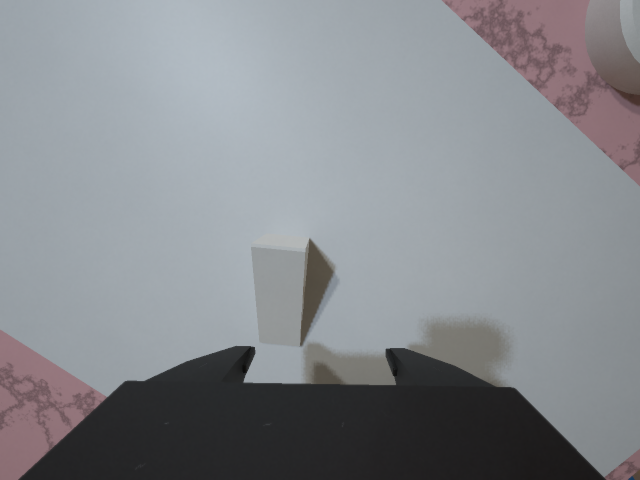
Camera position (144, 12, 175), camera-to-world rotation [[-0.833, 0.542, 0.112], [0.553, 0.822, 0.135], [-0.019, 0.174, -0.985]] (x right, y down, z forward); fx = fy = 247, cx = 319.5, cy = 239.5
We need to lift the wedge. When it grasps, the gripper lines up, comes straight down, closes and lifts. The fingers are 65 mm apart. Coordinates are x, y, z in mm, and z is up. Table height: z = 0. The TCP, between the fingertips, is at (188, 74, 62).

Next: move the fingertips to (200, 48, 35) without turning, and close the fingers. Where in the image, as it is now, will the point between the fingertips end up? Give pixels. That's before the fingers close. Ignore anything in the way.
(278, 299)

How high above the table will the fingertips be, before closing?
35 mm

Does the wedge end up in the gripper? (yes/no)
no

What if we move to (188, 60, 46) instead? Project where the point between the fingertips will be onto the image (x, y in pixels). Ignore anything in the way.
(306, 312)

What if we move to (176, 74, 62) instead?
(340, 339)

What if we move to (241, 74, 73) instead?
(228, 418)

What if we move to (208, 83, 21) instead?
(303, 336)

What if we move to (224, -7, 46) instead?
(180, 249)

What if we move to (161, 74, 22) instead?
(355, 292)

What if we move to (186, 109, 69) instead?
(361, 410)

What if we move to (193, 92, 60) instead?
(331, 378)
